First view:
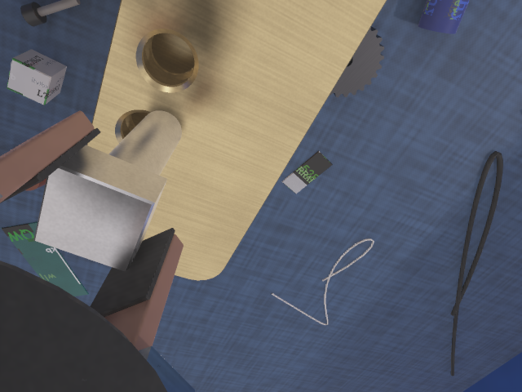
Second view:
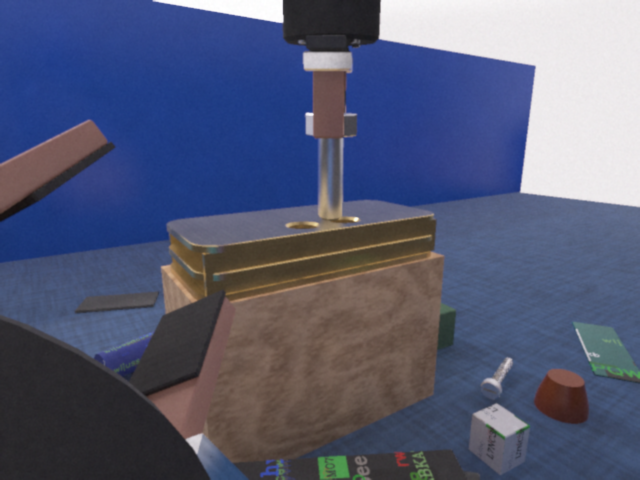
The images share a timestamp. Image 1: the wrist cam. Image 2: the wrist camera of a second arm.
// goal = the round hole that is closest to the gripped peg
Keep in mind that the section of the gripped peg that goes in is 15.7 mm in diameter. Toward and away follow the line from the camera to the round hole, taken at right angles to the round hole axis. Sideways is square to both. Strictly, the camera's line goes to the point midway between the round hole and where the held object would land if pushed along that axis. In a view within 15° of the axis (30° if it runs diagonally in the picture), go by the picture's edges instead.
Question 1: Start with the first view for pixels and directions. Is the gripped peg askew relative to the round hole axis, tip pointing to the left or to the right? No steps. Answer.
Right

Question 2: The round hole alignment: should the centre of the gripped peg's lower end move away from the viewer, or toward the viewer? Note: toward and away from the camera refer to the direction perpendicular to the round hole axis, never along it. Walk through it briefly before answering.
The first view: tip at [163, 128], round hole at [143, 135]
The second view: tip at [330, 218], round hole at [343, 219]
Let g be the gap along the axis, d the offset away from the first view's camera, and s the offset to the right in the first view
s ≈ 5.6 mm
In the first view it looks -6.2 mm out along the axis: 0.49 g + 0.87 d - 0.03 s = -6.2
In the second view it looks 1.0 mm out along the axis: 0.98 g + 0.1 d + 0.17 s = 1.0
Solving: g = 0.8 mm, d = -7.4 mm
=> Away

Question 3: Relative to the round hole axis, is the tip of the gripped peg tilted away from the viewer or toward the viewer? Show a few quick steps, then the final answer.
Tip at [163, 128]
50 mm back along its center line: [118, 187]
If it were straight, that would be at [132, 202]
The difference has a component of 7.9 px toward the viewer
At about 2.85 px/mm, that's 7.9 / 2.85 = 2.8 mm
Its back end leans asin(2.8 / 50) = 3° that way, so its tip points away from the viewer
=> Away
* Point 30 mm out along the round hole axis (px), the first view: [123, 174]
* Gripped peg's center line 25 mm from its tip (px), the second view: [330, 181]
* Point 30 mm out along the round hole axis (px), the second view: [344, 174]
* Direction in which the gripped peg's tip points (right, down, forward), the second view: [0.00, 0.93, 0.36]
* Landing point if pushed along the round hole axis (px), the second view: [330, 219]
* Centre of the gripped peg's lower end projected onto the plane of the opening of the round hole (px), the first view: [163, 127]

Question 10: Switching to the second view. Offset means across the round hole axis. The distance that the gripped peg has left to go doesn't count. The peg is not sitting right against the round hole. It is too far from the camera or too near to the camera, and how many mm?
Too far from the camera, by 1.2 mm.

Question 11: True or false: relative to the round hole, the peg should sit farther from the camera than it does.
False
